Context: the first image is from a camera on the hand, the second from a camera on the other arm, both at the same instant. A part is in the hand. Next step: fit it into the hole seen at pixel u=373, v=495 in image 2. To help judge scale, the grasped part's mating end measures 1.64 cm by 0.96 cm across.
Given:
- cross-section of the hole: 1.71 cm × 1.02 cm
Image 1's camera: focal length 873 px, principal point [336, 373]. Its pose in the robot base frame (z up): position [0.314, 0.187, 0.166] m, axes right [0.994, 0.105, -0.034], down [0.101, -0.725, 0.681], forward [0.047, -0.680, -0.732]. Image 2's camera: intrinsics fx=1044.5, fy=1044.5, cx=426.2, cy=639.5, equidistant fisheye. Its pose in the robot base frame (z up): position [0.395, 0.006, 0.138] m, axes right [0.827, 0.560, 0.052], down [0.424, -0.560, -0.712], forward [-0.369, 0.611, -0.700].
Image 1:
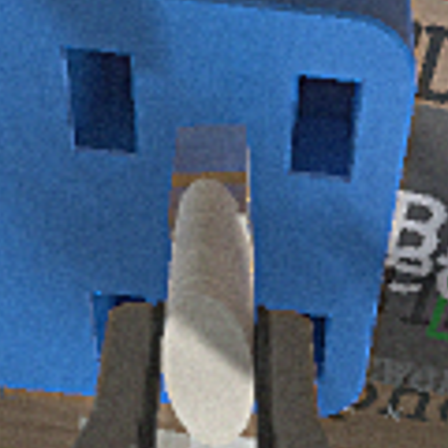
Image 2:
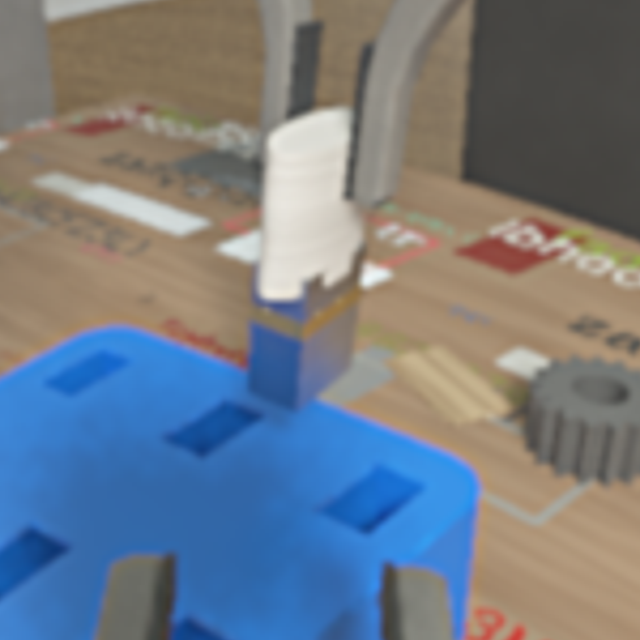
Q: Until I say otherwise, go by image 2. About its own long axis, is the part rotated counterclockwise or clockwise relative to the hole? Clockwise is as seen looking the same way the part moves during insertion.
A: counterclockwise
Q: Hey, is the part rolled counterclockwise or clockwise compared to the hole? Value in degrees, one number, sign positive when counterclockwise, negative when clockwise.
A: 6.0
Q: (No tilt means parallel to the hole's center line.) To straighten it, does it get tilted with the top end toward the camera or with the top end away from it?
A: Top away
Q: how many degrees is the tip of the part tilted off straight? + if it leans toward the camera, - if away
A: -3.9°
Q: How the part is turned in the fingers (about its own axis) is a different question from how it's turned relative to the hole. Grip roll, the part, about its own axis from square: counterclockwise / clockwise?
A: counterclockwise
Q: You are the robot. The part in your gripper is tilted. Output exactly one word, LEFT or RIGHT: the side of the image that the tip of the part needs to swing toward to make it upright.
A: RIGHT
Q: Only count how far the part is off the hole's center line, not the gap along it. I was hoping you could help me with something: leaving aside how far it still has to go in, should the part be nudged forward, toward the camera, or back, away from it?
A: forward
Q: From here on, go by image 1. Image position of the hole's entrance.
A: [323, 129]
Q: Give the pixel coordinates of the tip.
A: [217, 173]
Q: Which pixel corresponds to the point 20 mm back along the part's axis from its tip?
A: [214, 252]
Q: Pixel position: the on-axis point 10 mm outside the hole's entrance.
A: [320, 160]
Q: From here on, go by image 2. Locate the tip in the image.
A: [300, 381]
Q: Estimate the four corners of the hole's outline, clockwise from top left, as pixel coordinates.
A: [317, 509], [378, 461], [427, 482], [367, 532]
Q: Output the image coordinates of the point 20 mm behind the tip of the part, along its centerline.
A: [309, 274]
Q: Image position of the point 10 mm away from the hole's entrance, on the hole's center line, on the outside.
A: [374, 445]
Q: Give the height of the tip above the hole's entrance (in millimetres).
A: 16.7
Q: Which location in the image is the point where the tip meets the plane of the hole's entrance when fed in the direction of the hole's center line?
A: [301, 464]
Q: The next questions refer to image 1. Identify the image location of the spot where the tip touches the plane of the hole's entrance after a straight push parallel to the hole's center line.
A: [230, 120]
